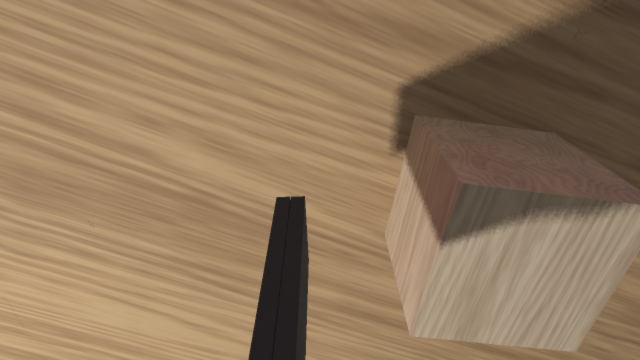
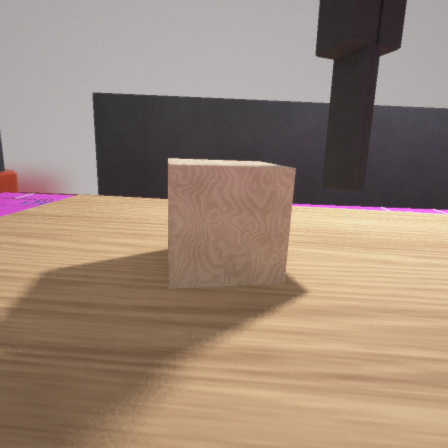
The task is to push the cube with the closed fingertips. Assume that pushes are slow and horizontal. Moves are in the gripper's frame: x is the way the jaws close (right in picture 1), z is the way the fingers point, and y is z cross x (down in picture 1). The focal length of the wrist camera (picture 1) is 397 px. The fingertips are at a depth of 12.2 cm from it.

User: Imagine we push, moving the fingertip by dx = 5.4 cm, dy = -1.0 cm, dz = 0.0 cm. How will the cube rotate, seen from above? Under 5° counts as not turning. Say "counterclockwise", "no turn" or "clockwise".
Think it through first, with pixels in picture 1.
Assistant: The push goes from (293, 227) to (476, 193).
In picture 1, it goes mostly right.
The center of mass is at (489, 224). Projected to the push's height, it's at (507, 250).
The push's line passes above the center of mass.
Pushing right, above the center of mass, turns it clockwise.
Answer: clockwise

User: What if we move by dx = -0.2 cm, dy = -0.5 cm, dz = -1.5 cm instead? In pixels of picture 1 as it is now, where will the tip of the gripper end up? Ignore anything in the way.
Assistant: (280, 244)
